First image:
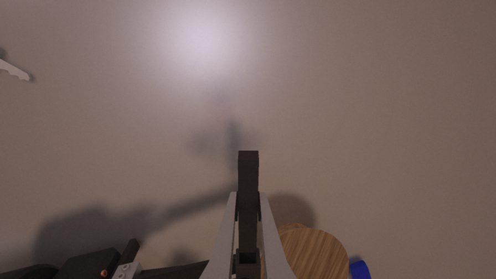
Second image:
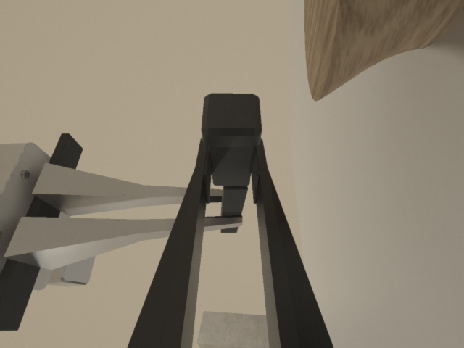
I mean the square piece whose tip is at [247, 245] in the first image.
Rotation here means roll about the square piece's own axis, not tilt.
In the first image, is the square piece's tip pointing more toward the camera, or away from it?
away
